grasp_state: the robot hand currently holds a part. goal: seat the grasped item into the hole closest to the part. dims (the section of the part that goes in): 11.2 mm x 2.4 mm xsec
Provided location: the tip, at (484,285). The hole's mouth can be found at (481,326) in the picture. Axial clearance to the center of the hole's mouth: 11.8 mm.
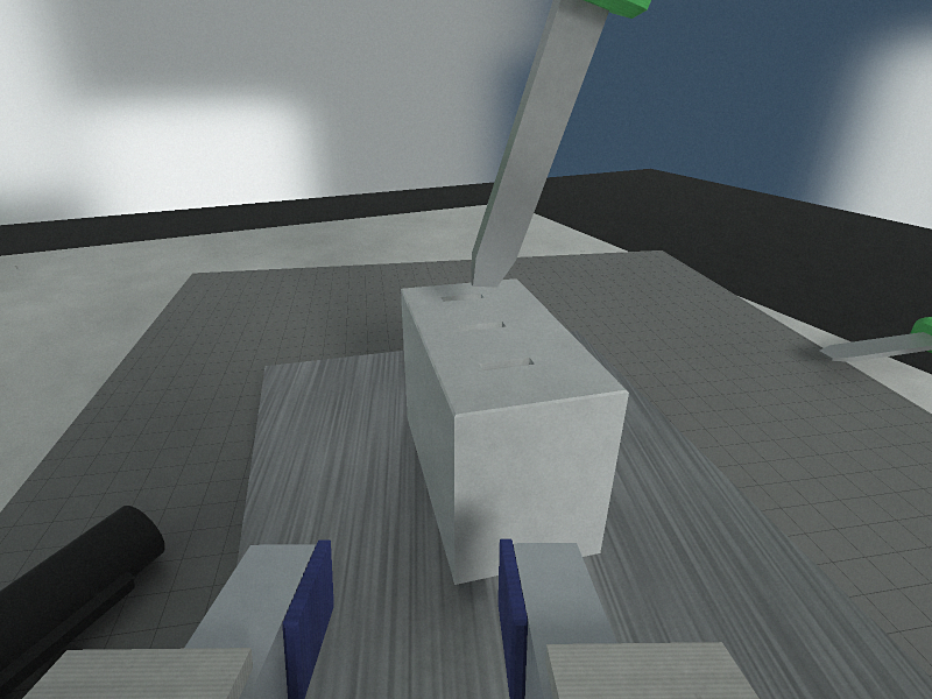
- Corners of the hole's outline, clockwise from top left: (457,326), (502,321), (506,326), (460,331)
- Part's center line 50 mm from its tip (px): (561,64)
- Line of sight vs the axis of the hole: 65 degrees
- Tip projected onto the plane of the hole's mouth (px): (483,329)
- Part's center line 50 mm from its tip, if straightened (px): (490,52)
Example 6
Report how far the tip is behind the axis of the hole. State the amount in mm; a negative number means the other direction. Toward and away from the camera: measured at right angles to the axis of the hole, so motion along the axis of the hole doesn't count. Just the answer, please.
-1.5
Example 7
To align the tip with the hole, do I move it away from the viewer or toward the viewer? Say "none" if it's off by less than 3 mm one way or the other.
none
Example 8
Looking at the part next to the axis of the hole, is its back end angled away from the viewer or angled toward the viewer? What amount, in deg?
Toward, 5 degrees
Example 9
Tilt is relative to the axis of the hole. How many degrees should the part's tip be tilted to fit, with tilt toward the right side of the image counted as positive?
16°
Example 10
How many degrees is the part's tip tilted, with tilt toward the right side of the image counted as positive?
-16°
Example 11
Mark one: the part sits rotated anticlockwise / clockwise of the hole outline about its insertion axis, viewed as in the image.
anticlockwise
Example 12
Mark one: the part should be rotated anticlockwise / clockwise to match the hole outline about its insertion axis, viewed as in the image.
clockwise
